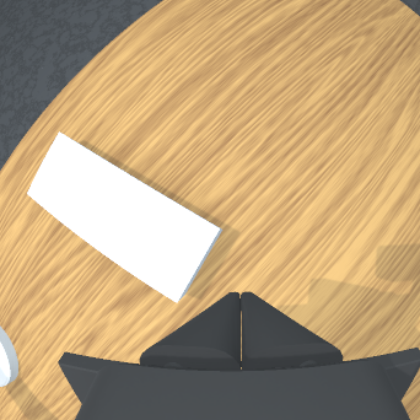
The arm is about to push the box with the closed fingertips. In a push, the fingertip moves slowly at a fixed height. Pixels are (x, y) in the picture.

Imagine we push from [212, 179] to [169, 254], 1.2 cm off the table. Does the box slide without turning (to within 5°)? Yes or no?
No
